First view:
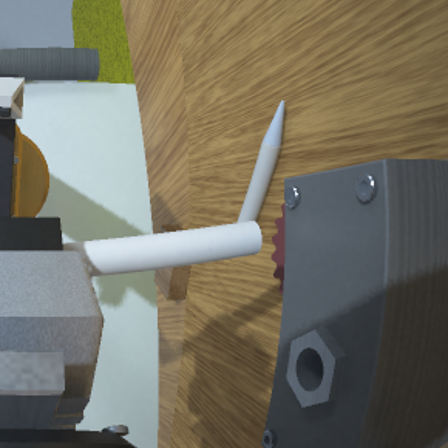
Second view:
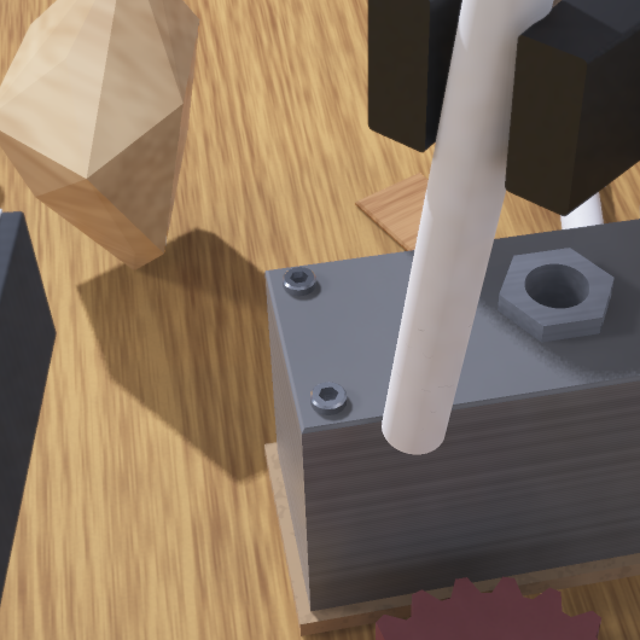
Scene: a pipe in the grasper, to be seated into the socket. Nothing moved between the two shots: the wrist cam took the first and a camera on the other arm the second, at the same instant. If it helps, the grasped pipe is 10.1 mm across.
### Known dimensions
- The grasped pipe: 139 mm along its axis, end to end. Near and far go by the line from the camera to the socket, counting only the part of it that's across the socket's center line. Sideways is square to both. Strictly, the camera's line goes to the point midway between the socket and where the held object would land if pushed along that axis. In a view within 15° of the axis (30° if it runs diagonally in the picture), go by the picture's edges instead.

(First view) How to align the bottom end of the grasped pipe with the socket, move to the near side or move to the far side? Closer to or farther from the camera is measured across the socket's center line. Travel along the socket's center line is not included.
Near side
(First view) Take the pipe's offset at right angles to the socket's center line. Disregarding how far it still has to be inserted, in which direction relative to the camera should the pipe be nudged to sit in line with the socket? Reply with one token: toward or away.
toward
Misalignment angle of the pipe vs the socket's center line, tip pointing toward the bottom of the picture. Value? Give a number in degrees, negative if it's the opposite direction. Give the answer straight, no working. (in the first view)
-3.7
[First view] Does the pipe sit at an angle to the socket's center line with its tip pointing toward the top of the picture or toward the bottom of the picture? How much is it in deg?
Up, 3.7°
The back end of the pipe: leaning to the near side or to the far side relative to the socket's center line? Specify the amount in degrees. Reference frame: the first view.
Far side, 6.4°
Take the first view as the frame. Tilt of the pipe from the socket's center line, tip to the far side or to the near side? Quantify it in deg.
Near side, 6.4°
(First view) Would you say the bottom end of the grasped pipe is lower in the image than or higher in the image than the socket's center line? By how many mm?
Higher, 38.6 mm
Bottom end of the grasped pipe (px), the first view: [254, 237]
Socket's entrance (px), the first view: [309, 369]
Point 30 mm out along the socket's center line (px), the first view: [205, 393]
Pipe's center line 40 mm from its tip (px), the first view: [125, 255]
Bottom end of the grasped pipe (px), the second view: [413, 428]
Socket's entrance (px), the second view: [557, 285]
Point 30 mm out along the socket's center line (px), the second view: [574, 150]
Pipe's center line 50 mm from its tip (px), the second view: [463, 200]
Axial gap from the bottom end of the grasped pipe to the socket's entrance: 1.8 mm
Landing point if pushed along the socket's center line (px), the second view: [413, 435]
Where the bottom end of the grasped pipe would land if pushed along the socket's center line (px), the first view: [258, 237]
